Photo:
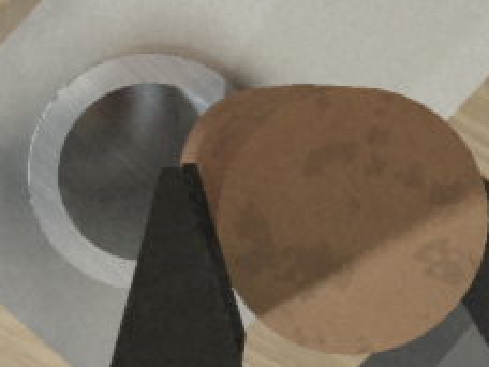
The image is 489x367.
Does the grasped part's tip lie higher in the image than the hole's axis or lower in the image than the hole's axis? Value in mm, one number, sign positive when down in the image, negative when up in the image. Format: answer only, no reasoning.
-2.5
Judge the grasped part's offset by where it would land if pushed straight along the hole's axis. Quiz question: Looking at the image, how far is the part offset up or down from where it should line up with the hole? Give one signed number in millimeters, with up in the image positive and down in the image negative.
+2.5 mm
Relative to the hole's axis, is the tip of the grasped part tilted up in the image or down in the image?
Down
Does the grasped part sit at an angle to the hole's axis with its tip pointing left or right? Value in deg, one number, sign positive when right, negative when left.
3
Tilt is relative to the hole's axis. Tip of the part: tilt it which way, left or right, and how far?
3° to the left
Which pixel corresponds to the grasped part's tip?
(262, 169)
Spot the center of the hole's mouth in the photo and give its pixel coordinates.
(148, 173)
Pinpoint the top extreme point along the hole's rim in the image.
(149, 82)
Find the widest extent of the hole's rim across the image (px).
182
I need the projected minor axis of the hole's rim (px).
175
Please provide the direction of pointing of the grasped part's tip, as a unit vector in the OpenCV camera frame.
[0.00, -0.08, 1.00]
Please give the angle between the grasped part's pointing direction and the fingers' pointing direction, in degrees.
23
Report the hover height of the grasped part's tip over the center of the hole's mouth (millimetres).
10.5
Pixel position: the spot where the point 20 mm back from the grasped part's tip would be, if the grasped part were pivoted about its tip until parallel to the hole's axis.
(306, 198)
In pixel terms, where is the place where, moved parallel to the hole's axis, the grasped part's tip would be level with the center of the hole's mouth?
(243, 156)
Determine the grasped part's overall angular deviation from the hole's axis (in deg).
5
